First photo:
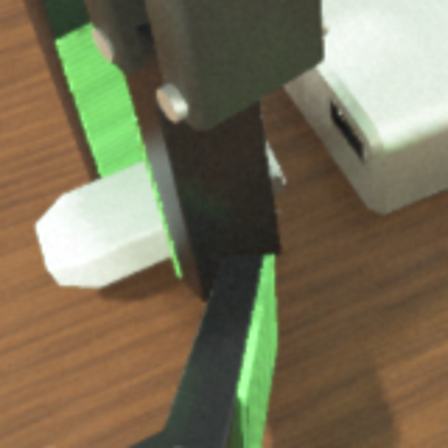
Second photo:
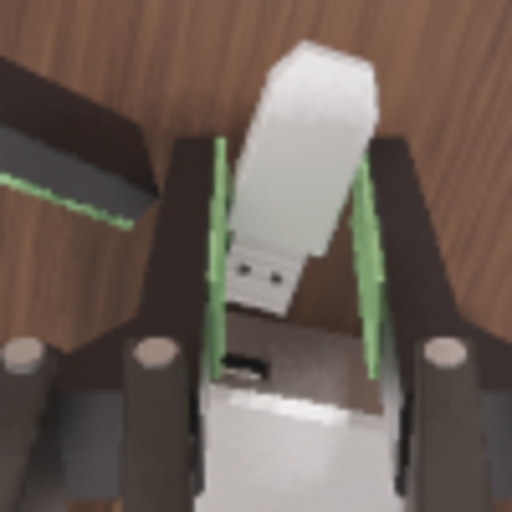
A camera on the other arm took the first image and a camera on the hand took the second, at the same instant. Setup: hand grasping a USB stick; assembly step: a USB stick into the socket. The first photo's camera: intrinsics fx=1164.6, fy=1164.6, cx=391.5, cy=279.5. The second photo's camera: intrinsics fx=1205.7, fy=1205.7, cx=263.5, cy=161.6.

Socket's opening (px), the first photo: (346, 130)
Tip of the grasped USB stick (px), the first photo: (274, 157)
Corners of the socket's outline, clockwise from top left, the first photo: (330, 98), (362, 143), (363, 162), (331, 118)
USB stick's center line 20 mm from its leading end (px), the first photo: (166, 204)
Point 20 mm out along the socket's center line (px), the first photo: (243, 171)
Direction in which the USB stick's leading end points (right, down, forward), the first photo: [0.91, -0.41, 0.07]
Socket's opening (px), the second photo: (232, 364)
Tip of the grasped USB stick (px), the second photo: (247, 298)
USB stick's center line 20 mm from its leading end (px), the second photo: (289, 187)
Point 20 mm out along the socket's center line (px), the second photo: (256, 267)
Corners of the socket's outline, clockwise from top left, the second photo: (196, 347), (269, 361), (268, 381), (193, 366)
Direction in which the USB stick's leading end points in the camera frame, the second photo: [-0.32, 0.89, 0.33]
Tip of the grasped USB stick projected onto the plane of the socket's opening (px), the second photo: (230, 366)
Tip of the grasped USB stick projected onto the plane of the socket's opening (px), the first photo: (347, 128)

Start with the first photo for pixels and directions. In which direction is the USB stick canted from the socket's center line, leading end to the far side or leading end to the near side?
Near side

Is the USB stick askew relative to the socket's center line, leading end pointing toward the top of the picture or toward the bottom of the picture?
Up

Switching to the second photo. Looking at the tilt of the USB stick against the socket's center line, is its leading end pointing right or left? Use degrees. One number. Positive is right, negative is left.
-6

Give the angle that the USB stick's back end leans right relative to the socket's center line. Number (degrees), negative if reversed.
6
